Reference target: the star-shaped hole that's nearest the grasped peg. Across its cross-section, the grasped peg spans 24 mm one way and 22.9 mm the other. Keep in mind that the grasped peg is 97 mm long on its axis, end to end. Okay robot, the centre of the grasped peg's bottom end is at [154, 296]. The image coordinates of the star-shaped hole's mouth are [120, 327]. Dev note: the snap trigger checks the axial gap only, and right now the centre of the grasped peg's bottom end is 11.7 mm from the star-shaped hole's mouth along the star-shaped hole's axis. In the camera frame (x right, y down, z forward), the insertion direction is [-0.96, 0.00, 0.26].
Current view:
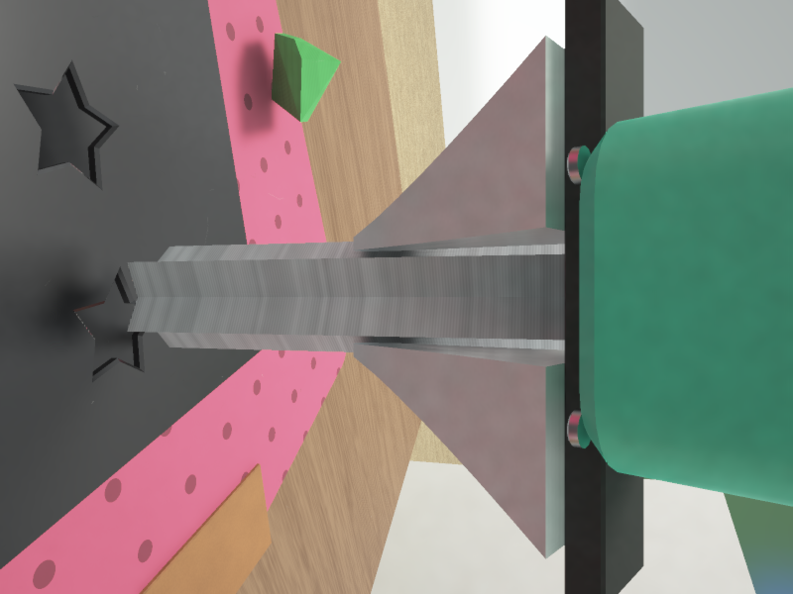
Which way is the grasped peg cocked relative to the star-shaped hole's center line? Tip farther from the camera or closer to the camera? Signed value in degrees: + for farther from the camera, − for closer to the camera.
0
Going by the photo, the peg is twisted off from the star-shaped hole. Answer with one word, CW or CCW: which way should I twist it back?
CCW
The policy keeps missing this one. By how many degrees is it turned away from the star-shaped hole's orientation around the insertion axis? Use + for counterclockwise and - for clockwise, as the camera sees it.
-18°
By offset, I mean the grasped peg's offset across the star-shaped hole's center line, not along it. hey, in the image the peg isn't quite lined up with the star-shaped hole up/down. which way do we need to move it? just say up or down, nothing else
down
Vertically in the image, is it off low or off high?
High
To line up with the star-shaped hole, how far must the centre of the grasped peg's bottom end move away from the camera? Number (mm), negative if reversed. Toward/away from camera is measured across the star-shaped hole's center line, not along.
+2.7
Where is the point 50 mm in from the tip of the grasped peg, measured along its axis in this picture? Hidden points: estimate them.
[358, 296]
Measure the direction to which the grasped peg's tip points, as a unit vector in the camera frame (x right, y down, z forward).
[-0.96, 0.00, 0.26]
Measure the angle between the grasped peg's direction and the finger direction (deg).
25 deg
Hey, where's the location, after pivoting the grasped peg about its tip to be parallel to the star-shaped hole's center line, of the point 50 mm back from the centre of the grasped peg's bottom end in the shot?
[358, 296]
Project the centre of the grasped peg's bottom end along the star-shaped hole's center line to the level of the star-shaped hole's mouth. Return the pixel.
[112, 296]
